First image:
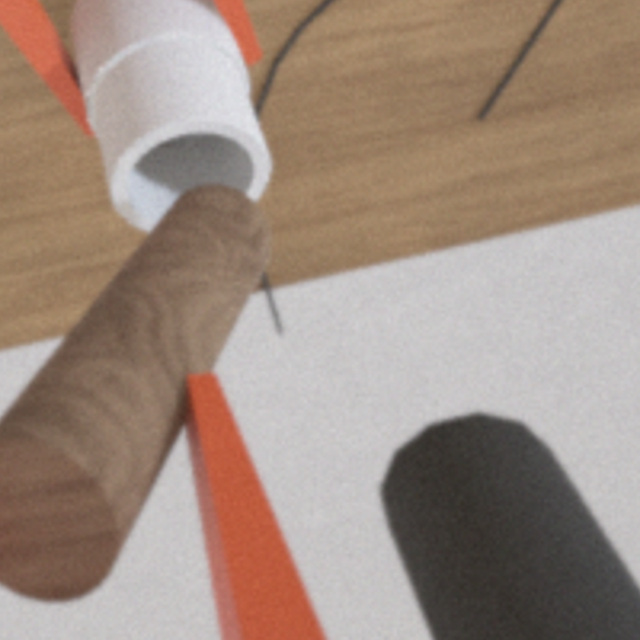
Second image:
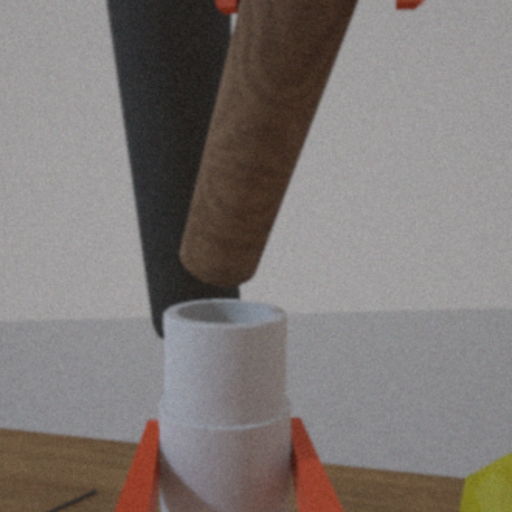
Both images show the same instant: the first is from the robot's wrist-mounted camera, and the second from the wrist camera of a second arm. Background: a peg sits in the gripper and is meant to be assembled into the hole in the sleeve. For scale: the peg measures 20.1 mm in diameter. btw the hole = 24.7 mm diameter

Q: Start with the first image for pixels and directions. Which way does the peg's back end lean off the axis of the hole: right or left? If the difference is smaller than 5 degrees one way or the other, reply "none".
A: left
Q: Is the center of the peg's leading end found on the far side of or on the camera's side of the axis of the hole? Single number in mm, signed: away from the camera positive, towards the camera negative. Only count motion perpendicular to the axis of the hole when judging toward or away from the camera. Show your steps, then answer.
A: The first image: tip at (217, 236), hole at (190, 180)
The second image: tip at (219, 258), hole at (225, 311)
Let g be the gap along the axis, d the offset away from the first image's camera, and s the offset to the right in the first image
s ≈ 2.0 mm
In the first image it looks 10.9 mm out along the axis: 0.72 g + 0.69 d = 10.9
In the second image it looks 13.4 mm out along the axis: 0.98 g + 0.22 d + 0.04 s = 13.4
Solving: g = 13.1 mm, d = 2.1 mm
Final answer: 2.1
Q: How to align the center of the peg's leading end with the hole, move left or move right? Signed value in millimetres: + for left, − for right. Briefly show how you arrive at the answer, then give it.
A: Tip at (217, 236), hole at (190, 180)
Gap along the axis ≈ 13.3 mm
Pushed straight in, it lands at (202, 185)
Its miss has a component of 10.3 px right
Scale that way ≈ 5.28 px/mm
Offset = 10.3 / 5.28 = 2.0 mm
Final answer: 2.0
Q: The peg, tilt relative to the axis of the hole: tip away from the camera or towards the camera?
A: away
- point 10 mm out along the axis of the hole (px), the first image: (201, 219)
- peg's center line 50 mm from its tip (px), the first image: (138, 359)
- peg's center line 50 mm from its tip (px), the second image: (276, 71)
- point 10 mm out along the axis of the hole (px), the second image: (225, 272)
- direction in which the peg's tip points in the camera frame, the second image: [-0.22, 0.72, 0.66]
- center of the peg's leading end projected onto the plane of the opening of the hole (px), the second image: (219, 309)
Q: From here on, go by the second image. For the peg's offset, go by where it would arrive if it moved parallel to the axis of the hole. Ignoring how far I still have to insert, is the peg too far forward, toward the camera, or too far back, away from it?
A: It's too far back.
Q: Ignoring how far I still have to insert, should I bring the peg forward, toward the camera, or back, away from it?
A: I should bring it forward.
